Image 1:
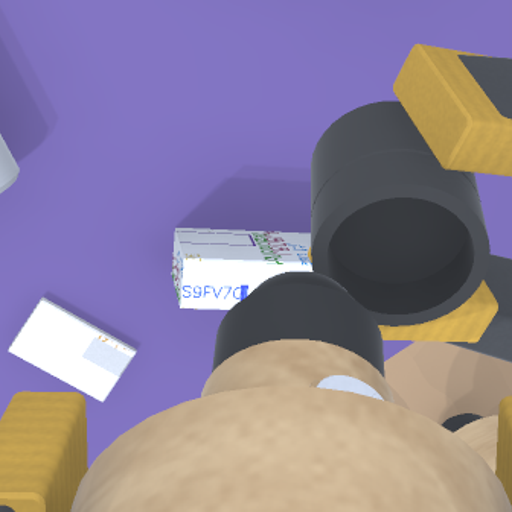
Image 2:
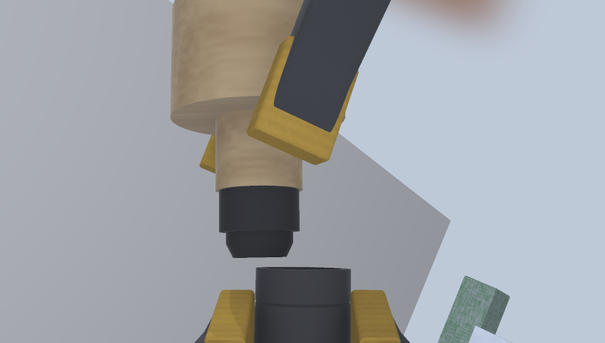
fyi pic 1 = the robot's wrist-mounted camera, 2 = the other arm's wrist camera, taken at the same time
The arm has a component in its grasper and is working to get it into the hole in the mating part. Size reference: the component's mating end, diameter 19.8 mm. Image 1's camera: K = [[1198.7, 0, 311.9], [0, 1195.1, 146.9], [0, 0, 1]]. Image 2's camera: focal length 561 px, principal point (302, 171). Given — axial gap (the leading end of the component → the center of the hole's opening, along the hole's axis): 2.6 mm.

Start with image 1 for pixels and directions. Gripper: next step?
Move the component 15 mm right and 7 mm to the near side. Then slide it straight in.
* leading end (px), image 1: (300, 312)
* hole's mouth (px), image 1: (400, 258)
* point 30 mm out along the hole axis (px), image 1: (416, 405)
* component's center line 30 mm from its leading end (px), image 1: (295, 471)
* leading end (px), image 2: (259, 257)
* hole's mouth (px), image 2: (303, 268)
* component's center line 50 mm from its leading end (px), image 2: (258, 91)
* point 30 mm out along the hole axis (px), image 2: (305, 159)
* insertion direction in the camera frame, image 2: [-0.02, 0.99, -0.14]
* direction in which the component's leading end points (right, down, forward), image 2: [0.02, 0.99, -0.15]
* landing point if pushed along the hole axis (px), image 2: (259, 266)
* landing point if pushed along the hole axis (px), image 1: (300, 300)
